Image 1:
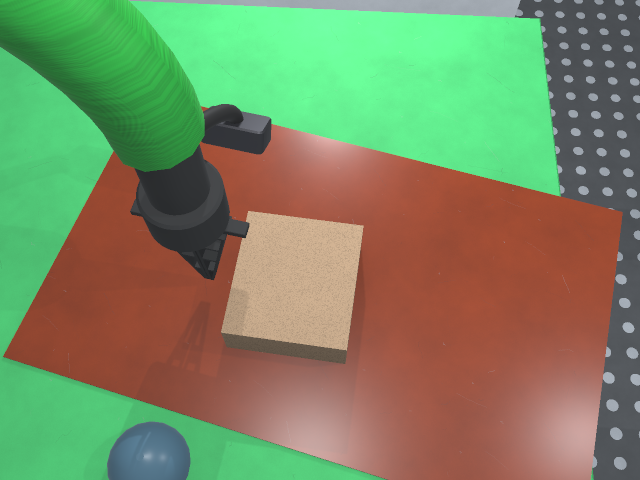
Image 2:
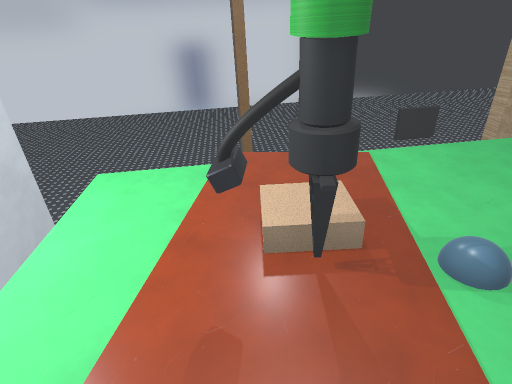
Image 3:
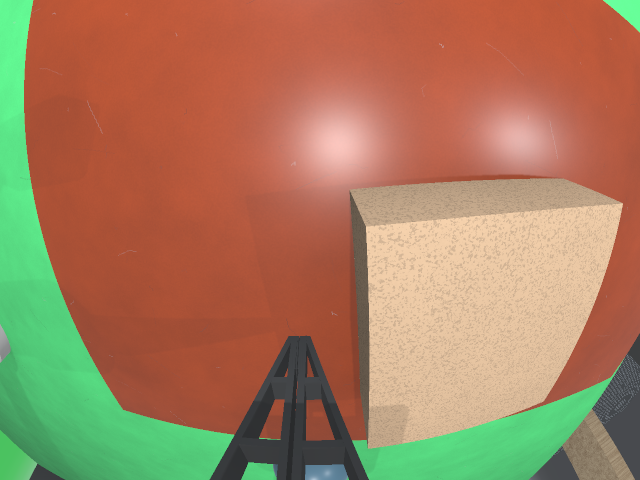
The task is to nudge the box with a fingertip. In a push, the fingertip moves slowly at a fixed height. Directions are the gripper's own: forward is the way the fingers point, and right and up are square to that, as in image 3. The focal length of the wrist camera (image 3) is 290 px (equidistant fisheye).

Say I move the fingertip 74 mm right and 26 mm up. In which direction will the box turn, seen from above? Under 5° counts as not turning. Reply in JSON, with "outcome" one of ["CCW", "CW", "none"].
{"outcome": "CW"}

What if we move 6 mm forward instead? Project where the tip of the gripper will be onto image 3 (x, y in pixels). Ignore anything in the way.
(300, 333)

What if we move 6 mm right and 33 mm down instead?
(316, 387)
